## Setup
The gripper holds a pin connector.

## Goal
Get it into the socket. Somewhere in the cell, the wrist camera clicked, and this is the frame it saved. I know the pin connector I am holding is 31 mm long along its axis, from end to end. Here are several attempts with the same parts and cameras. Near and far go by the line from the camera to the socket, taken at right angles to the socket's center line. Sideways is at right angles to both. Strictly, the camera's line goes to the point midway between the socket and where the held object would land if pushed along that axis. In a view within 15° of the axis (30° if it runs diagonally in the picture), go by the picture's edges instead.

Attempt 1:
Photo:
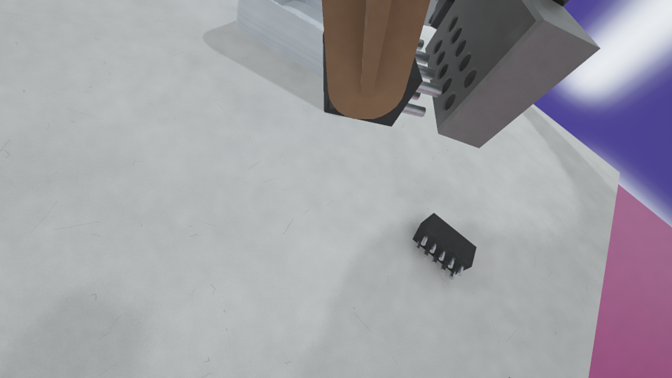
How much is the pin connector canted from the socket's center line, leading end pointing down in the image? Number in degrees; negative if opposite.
-4
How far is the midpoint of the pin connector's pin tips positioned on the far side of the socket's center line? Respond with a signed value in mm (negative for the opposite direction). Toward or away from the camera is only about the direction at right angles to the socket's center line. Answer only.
2.8
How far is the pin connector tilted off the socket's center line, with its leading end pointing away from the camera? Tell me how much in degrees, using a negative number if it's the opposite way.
8
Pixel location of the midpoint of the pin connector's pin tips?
[419, 70]

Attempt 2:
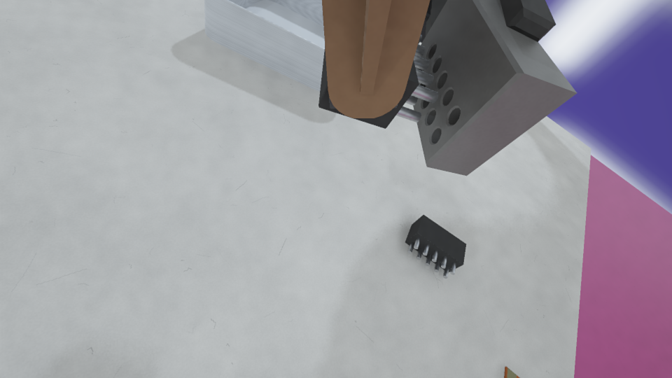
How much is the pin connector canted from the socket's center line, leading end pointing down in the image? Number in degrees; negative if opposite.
3
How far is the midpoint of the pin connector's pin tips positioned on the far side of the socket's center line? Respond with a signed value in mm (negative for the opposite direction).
6.7
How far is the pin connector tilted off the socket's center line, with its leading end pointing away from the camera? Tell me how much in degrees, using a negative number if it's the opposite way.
0
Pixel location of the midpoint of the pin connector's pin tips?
[418, 76]

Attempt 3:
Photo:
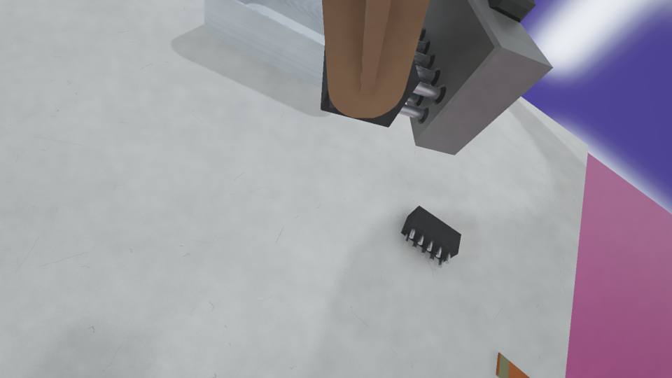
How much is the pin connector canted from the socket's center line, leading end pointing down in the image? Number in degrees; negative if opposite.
0
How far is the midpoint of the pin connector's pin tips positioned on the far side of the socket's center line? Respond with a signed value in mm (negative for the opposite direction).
0.0
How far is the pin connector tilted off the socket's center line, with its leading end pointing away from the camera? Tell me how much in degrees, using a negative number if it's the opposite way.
0
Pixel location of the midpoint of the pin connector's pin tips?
[420, 72]

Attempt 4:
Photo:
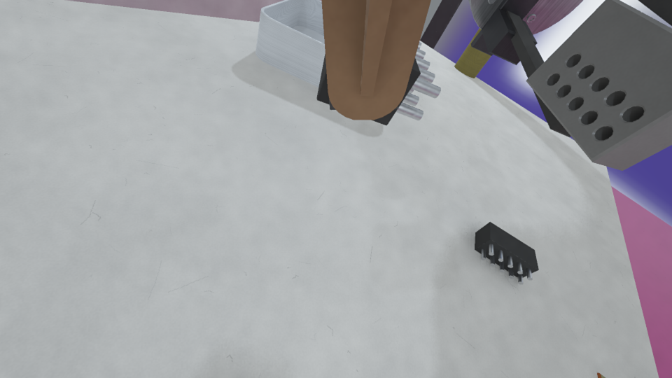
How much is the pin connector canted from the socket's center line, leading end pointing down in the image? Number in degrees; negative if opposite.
4
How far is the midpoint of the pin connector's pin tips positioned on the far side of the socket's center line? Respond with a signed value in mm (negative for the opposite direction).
4.6
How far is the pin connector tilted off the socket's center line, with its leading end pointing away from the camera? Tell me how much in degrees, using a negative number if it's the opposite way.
-4
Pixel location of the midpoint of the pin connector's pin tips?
[419, 78]

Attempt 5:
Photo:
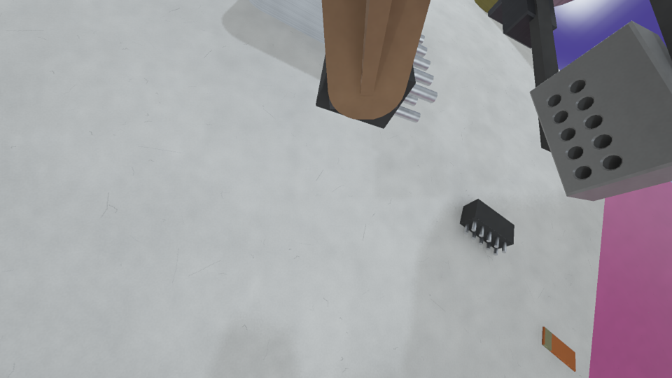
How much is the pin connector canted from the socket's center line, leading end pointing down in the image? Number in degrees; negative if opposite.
4
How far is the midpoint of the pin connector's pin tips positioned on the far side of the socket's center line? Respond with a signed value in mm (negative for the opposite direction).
13.1
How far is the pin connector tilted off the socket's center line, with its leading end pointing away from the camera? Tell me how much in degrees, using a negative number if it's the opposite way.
-6
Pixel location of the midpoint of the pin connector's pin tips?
[419, 76]
